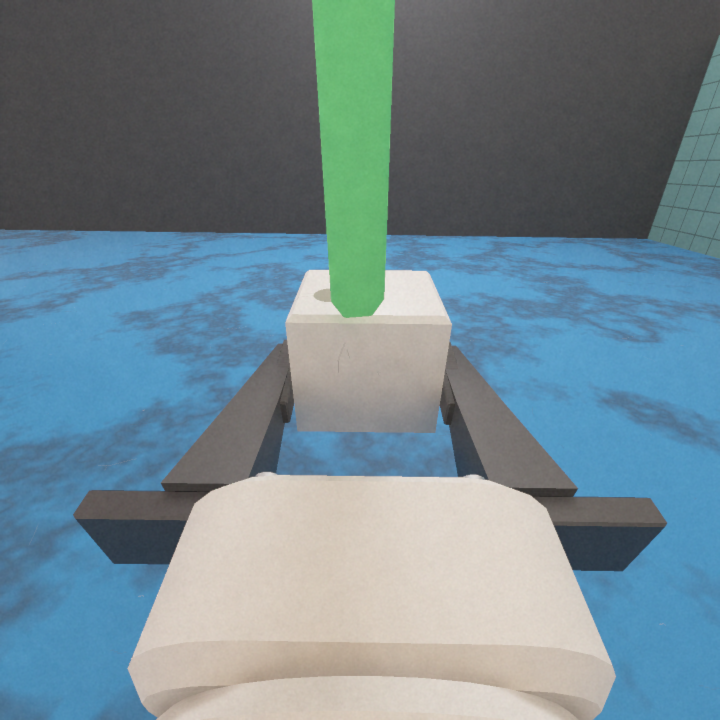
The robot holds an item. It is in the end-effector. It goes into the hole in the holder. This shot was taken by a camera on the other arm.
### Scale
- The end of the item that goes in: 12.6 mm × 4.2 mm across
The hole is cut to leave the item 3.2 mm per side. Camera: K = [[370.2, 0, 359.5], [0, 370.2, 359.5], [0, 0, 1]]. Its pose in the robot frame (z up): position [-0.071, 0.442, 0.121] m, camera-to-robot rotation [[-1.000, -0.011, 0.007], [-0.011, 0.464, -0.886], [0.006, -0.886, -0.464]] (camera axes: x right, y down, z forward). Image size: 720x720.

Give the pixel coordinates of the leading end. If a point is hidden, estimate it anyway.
[358, 314]

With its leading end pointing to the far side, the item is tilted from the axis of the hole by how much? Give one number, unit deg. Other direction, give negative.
5

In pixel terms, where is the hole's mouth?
[346, 295]

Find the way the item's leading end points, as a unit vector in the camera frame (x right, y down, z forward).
[0.01, 0.80, 0.60]

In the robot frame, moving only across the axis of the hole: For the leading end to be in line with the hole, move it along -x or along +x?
+x

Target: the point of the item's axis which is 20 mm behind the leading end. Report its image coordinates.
[356, 230]

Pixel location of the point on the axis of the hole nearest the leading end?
[346, 285]

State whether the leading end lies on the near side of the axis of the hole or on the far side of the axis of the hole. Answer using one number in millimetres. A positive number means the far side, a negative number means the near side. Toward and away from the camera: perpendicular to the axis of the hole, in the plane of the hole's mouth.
-19.7

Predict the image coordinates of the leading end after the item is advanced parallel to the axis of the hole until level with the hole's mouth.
[358, 325]

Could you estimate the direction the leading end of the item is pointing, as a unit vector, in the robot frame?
[-0.01, -0.16, -0.99]

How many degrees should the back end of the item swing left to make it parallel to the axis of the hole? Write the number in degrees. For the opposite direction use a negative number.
-1

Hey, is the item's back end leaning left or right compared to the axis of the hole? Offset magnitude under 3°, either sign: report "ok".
ok

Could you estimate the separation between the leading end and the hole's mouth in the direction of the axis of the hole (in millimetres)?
3.0 mm

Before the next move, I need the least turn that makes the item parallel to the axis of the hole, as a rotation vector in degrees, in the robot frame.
[5, -1, 0]

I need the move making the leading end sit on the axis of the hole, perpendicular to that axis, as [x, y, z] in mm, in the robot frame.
[3.7, -19.5, 1.5]

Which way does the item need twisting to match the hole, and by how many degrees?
Clockwise, 9°

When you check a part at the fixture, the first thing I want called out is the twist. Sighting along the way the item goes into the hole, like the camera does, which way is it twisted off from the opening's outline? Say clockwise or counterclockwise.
counterclockwise
